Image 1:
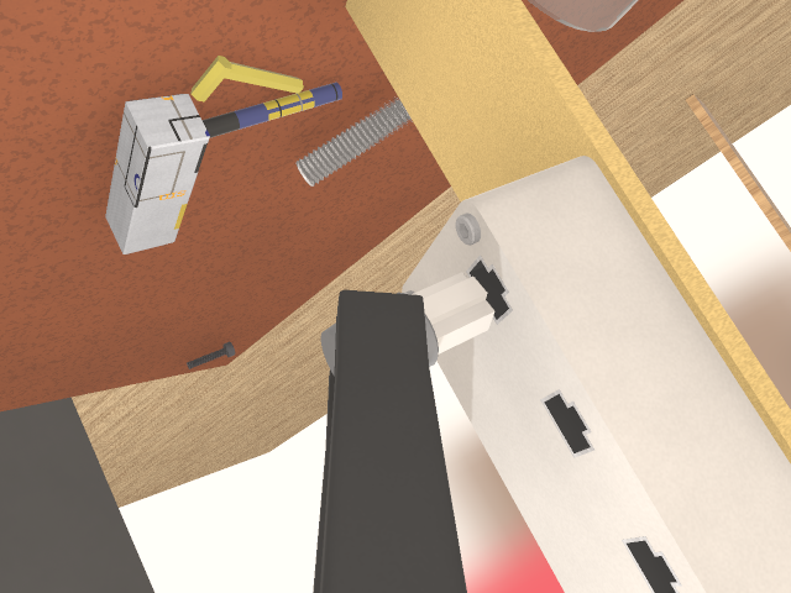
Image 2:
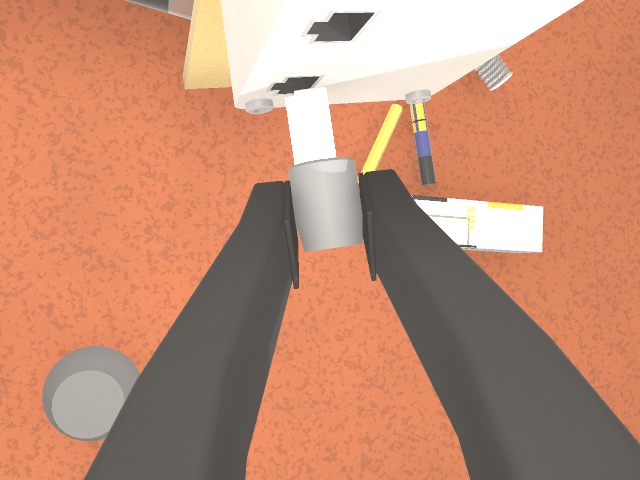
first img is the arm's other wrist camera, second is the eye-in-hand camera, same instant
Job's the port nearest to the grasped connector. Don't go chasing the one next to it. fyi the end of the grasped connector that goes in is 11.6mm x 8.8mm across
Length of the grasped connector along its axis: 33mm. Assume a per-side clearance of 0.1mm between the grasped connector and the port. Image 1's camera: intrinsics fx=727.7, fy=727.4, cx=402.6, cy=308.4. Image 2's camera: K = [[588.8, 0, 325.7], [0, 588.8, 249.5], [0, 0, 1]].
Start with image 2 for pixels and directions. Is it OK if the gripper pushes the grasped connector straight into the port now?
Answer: Not yet. Twist the grasped connector 17 degrees clockwise, as seen from its tail end. Shift the grasped connector 2.5 mm left. Then slide it straight in.
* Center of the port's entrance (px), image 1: x=488, y=290
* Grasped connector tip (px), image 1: x=476, y=300
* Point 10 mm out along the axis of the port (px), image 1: x=449, y=307
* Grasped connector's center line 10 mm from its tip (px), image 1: x=437, y=318
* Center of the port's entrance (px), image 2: x=297, y=85
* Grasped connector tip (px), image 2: x=310, y=95
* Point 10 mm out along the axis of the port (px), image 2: x=303, y=131
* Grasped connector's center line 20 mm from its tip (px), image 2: x=324, y=187
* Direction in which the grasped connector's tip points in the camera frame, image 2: [-0.15, -0.99, 0.00]
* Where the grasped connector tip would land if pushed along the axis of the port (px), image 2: x=309, y=84
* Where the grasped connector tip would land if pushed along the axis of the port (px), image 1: x=485, y=296
